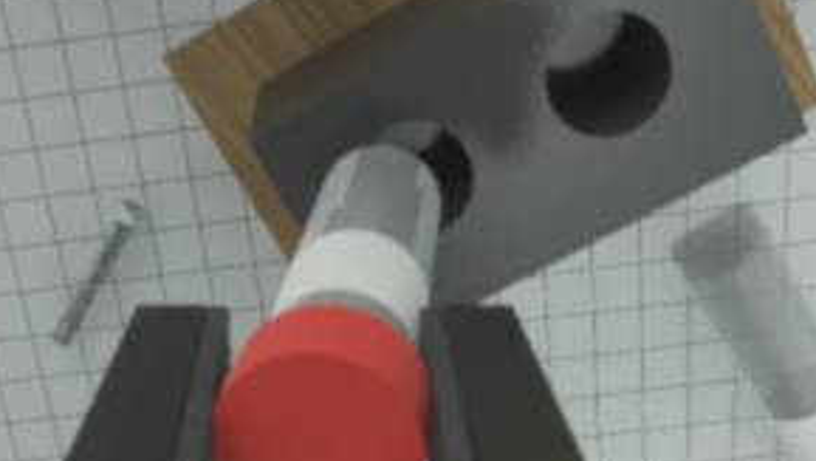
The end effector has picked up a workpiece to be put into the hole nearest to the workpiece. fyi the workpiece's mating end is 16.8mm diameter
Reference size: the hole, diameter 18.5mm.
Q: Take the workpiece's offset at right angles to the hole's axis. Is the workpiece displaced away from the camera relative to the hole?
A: No

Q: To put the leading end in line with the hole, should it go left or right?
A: right

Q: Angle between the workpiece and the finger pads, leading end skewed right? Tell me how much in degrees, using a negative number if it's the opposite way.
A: +7

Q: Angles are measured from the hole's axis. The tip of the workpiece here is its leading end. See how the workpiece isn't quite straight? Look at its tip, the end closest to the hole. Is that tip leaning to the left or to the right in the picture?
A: Right

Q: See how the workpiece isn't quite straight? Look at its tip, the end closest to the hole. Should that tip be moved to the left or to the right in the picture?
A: Left

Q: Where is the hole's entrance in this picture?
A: [413, 181]

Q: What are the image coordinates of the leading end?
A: [381, 202]

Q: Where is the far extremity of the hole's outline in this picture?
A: [422, 238]

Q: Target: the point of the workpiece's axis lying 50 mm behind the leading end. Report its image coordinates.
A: [341, 352]

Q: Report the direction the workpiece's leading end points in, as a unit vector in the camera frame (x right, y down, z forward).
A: [0.12, -0.45, 0.88]
